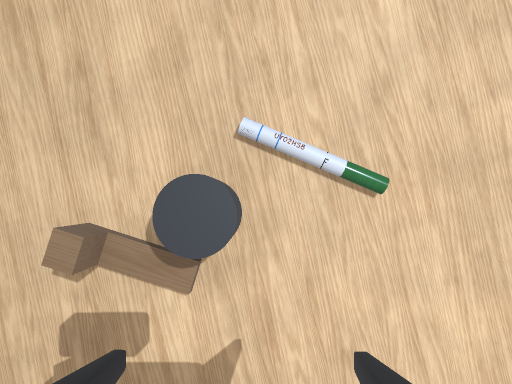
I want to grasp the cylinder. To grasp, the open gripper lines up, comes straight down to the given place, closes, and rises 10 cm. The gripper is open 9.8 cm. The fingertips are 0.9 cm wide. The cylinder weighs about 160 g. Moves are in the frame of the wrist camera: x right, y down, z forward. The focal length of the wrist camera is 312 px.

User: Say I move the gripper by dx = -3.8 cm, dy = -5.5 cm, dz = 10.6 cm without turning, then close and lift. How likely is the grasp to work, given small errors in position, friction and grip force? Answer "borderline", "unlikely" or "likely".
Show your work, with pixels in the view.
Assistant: Open fingertips: (134, 214) and (261, 214)
Their height above the table: 5.1 cm
Way in: clear.
The fingers overlap it by 0.6 cm from their tips.
Width at the pads: 6.2 cm
Once gripped, the pads press on it head-on.
Weight: about 160 g
Center of mass: (201, 214), 0.1 cm horizontally from the middle of where it's gripped
The pads can hold that.
Answer: likely

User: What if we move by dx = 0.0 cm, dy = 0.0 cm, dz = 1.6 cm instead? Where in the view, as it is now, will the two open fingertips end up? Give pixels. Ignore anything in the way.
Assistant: (139, 341) and (343, 342)

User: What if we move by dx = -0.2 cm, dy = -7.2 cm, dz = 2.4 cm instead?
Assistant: (141, 193) and (334, 192)

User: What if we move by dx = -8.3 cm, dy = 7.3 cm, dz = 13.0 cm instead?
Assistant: (91, 363) and (206, 364)

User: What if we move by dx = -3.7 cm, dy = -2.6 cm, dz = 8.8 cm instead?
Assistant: (125, 257) and (262, 257)
